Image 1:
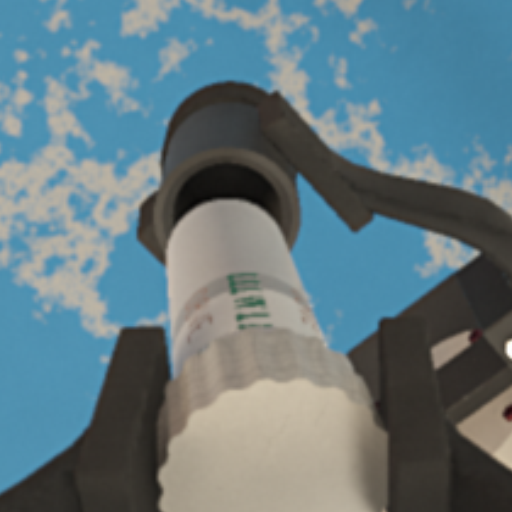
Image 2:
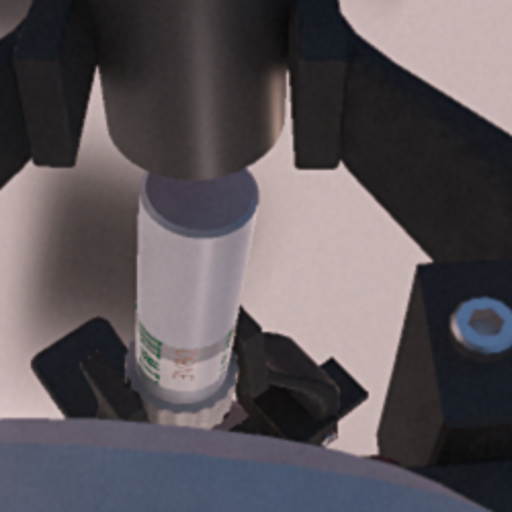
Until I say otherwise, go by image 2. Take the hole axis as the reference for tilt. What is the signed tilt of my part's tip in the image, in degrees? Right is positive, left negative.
6°
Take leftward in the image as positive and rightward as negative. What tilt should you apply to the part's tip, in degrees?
6°
